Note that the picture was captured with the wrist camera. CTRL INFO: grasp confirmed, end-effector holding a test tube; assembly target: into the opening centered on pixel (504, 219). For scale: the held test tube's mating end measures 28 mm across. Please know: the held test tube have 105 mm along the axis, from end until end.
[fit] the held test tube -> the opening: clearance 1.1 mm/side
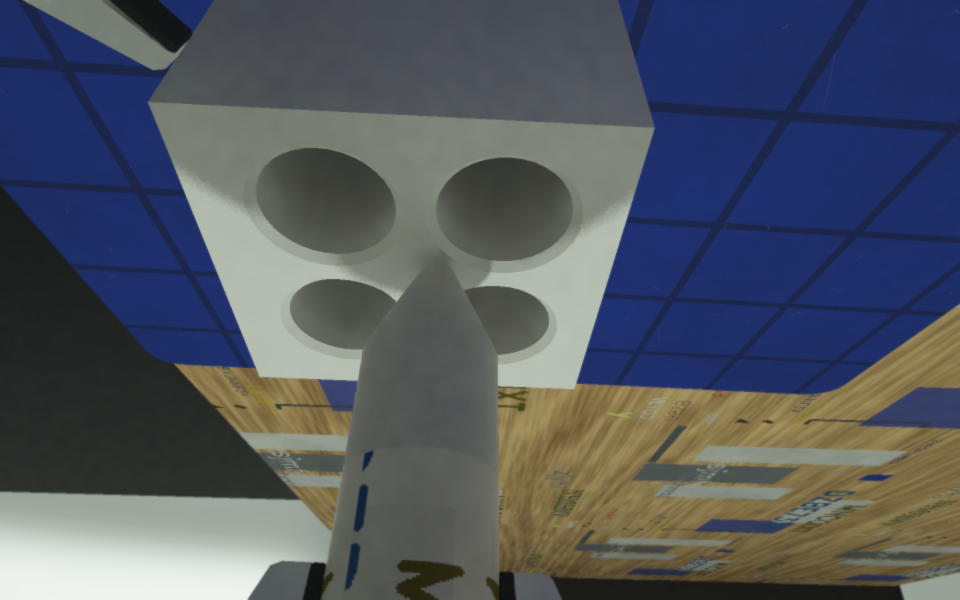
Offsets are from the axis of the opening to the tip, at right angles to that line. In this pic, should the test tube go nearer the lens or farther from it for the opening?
Nearer
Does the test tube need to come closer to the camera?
Yes.
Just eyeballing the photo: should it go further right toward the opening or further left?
It should go further right.
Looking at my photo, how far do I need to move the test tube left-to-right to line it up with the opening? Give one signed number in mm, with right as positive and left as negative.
+14.6 mm
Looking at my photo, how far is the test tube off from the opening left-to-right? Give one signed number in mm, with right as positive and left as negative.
-14.6 mm
